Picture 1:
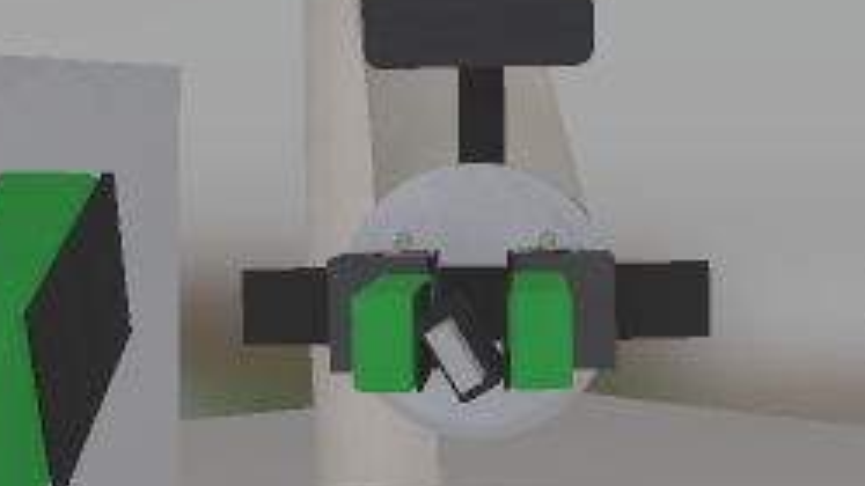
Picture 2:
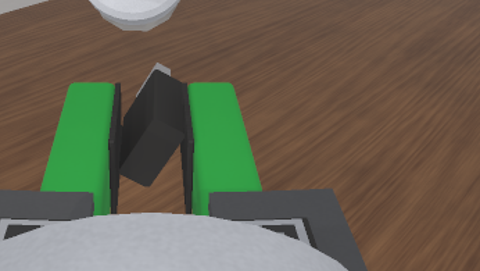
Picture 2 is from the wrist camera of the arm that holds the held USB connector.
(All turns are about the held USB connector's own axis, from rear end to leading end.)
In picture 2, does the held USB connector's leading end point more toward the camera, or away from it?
away
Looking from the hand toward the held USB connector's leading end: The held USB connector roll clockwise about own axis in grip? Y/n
yes
